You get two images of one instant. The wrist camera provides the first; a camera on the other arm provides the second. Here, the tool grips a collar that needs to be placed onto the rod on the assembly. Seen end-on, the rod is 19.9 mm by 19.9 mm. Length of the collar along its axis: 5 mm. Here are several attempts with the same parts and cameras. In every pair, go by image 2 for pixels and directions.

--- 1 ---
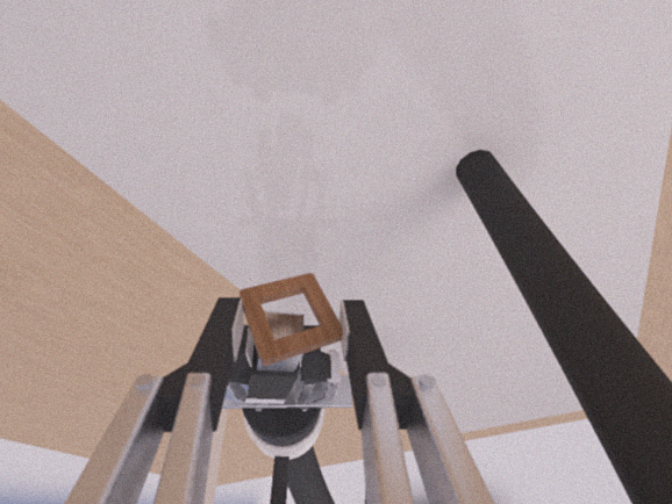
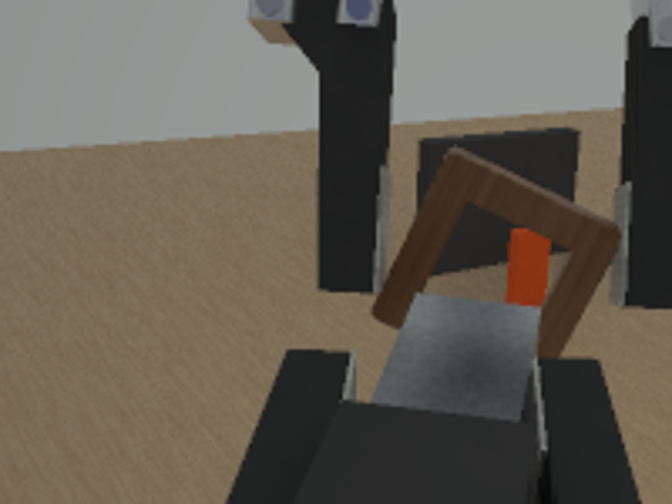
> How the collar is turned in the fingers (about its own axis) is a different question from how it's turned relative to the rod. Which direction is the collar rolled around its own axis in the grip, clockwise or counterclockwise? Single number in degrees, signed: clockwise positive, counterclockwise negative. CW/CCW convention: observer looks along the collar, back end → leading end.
-22
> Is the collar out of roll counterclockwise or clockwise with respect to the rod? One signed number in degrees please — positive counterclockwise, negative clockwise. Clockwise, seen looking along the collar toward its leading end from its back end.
21
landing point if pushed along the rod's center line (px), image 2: (478, 333)

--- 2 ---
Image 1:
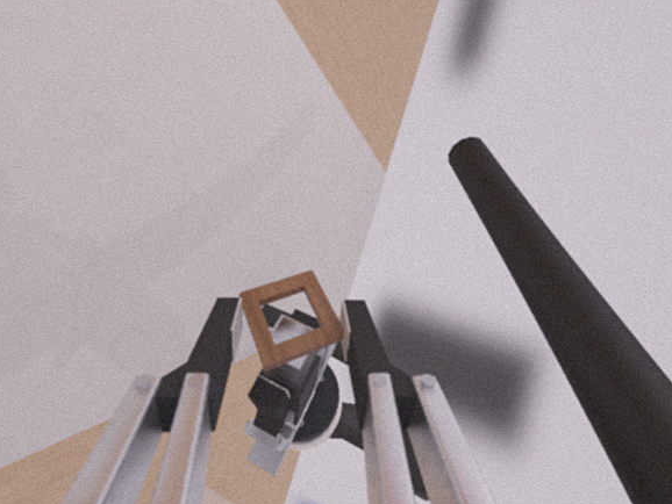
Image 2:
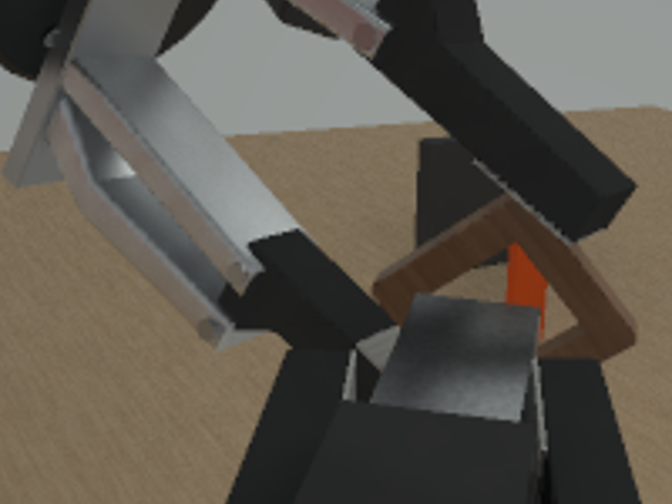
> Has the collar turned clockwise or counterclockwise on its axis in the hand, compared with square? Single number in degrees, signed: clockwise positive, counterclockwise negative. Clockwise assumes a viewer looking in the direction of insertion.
-23
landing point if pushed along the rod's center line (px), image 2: (492, 357)

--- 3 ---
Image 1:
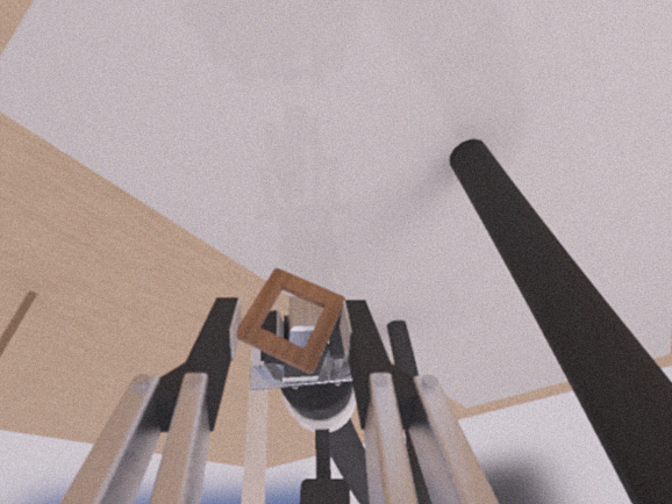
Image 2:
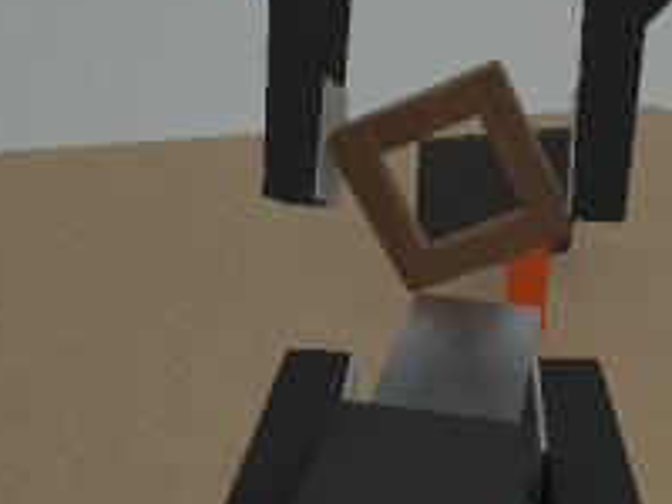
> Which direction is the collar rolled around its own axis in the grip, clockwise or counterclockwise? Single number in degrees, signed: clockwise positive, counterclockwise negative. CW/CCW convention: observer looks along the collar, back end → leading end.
25
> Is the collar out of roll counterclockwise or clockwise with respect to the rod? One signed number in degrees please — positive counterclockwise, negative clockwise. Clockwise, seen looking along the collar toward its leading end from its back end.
-29
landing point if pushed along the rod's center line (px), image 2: (419, 256)

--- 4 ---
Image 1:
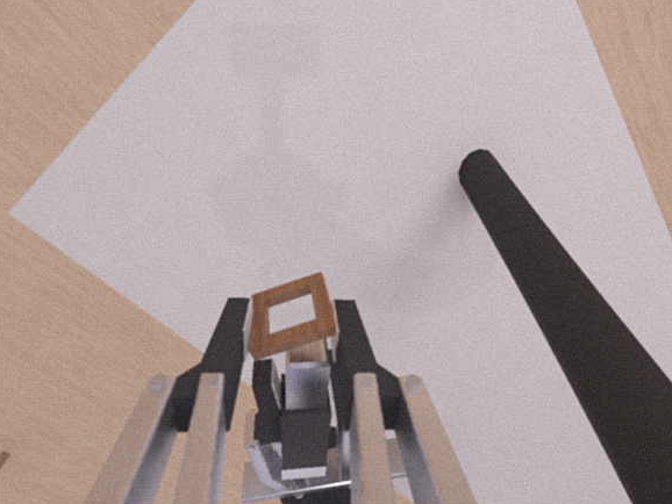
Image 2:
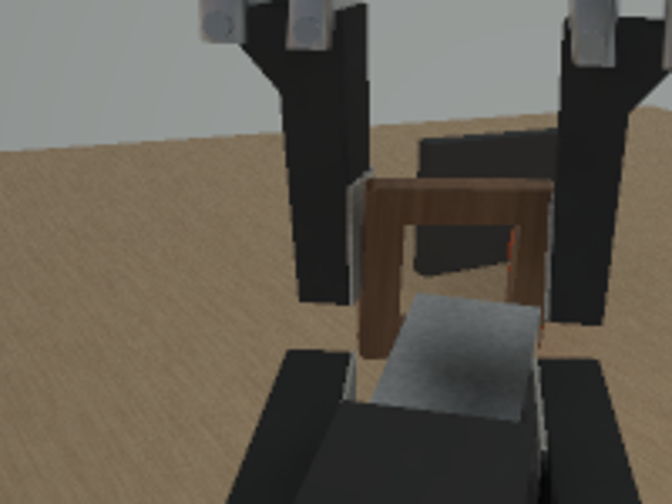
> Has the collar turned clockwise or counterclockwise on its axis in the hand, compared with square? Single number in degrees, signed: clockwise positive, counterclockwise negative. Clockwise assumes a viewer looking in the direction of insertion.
-6
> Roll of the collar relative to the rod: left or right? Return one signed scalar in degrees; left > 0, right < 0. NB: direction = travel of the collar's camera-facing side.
-2
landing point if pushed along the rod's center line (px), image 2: (437, 337)
